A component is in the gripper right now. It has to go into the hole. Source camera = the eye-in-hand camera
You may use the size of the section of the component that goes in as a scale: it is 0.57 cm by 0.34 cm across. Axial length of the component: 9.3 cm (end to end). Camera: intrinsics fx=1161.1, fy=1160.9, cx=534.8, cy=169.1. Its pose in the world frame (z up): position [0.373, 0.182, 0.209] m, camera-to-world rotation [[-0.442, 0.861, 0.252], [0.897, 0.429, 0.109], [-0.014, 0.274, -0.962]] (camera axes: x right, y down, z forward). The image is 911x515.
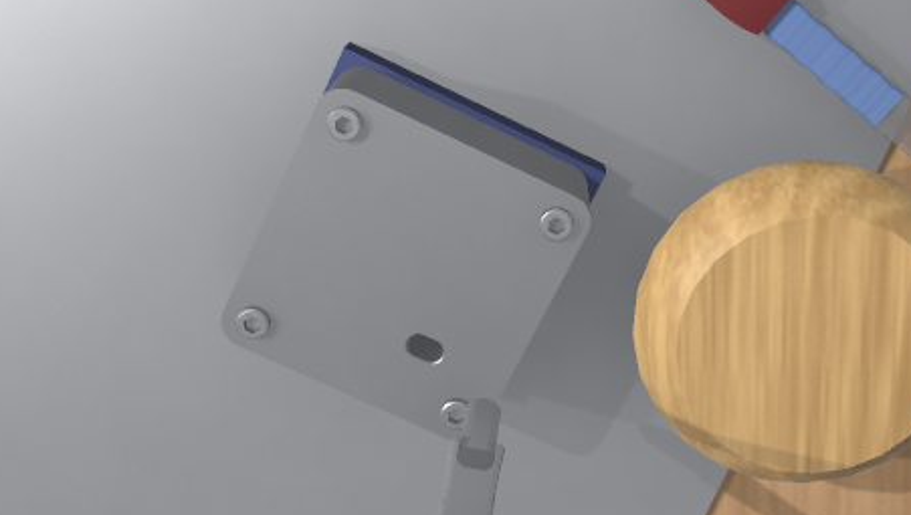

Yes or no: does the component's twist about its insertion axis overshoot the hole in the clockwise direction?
No

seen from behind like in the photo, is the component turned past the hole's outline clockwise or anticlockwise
anticlockwise

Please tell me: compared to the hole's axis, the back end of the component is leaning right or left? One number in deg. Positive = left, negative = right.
1

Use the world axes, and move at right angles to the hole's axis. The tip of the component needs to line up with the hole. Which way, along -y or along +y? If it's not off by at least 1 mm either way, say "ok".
-y

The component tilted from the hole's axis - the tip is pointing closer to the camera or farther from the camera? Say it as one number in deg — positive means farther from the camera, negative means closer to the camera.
3

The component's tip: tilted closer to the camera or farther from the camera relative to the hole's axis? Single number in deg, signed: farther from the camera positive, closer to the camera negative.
3

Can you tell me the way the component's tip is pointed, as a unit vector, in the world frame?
[0.04, 0.04, -1.00]

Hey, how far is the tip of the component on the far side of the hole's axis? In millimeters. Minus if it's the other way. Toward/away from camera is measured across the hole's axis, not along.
3.6

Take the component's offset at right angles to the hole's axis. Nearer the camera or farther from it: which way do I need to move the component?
Nearer the camera.

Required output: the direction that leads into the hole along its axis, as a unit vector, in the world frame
[0.00, 0.00, -1.00]

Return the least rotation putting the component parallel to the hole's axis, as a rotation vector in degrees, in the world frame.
[-2, 2, 0]
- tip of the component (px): x=485, y=403
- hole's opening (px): x=424, y=349
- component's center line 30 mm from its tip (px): x=469, y=492
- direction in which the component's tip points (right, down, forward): [0.03, -0.23, 0.97]
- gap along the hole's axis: 8.7 mm
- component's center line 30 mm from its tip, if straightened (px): x=473, y=502
